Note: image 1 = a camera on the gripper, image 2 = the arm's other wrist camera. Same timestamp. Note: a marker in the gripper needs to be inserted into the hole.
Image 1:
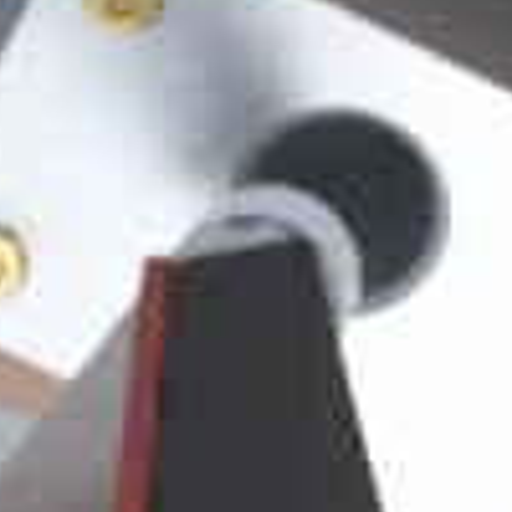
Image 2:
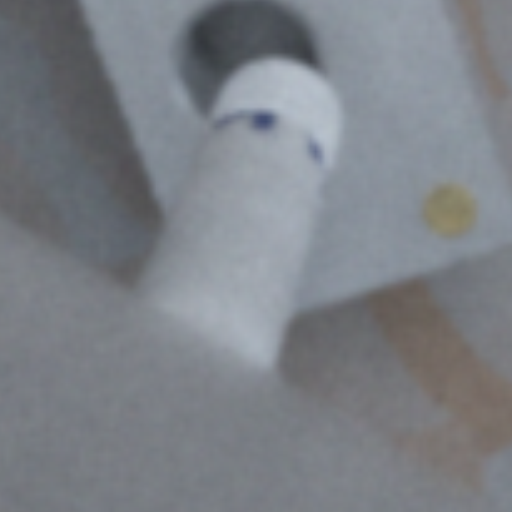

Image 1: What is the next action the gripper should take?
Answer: Tilt the marker's rear end 4° to the right and 10° further from the camera, pivoting on its leading end. Shift the marker 4 mm to the right and 1 mm nearer to the camera. Then guide it straight in.
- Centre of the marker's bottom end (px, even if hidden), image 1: (270, 273)
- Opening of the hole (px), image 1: (339, 213)
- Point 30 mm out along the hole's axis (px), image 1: (318, 409)
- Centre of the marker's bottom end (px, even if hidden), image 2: (279, 114)
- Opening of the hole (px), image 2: (247, 69)
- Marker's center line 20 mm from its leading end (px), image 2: (243, 216)
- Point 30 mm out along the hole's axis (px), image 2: (219, 158)
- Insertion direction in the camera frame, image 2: [0.12, -0.29, 0.95]
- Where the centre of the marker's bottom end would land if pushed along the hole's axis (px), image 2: (284, 91)
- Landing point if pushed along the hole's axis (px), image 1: (278, 226)
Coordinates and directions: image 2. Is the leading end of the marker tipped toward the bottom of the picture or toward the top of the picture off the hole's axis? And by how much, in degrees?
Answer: 9° up
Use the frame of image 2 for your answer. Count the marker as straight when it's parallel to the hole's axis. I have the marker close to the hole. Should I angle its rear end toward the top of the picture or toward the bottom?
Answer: Top
